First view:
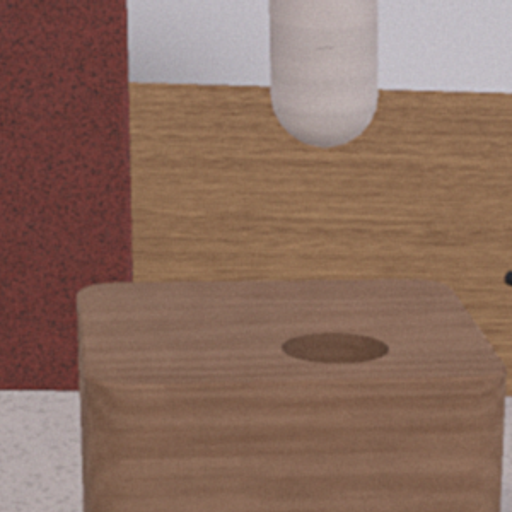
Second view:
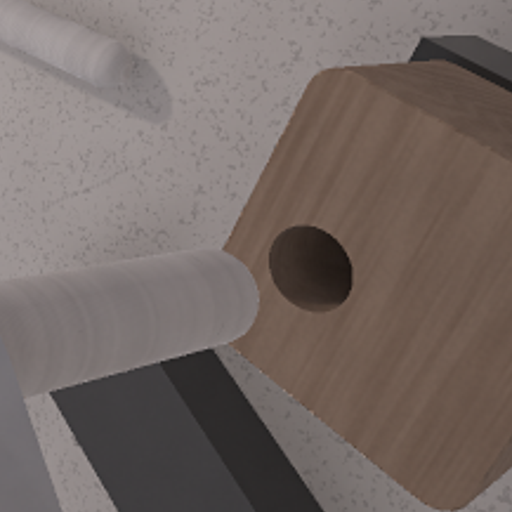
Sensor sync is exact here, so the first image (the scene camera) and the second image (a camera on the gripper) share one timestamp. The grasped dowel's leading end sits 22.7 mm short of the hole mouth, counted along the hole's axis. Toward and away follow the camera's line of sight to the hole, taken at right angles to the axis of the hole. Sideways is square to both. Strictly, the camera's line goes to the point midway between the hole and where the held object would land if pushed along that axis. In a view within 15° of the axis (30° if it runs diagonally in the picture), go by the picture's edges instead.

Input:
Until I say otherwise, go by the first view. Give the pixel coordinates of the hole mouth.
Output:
(335, 348)

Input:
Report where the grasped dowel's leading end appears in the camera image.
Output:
(324, 144)

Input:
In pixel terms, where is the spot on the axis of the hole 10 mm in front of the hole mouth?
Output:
(336, 260)

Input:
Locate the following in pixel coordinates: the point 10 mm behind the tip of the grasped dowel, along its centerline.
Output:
(324, 52)

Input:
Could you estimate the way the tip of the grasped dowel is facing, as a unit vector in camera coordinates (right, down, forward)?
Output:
[-0.03, 0.91, 0.41]

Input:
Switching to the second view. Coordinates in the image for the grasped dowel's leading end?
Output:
(233, 290)

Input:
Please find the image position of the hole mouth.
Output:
(309, 268)

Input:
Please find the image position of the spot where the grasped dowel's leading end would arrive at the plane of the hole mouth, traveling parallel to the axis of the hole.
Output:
(316, 262)

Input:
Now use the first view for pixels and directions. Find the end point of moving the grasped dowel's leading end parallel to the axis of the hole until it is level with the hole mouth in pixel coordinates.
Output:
(322, 347)

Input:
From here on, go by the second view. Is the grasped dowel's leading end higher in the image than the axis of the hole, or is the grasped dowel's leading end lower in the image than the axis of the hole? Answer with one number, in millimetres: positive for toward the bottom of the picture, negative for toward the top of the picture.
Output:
0

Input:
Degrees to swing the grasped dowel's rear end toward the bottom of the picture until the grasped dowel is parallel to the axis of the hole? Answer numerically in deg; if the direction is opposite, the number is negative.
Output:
3

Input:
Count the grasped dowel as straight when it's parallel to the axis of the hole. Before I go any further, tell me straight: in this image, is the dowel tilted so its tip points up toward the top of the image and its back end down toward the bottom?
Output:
No

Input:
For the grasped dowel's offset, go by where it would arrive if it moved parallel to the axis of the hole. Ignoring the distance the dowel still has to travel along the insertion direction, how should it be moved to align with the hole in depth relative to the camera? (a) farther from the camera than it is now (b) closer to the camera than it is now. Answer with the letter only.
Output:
a

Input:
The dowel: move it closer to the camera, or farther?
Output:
Farther

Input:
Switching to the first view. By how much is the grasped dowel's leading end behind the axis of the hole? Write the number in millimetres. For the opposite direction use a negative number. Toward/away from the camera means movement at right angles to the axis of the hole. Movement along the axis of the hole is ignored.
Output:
0
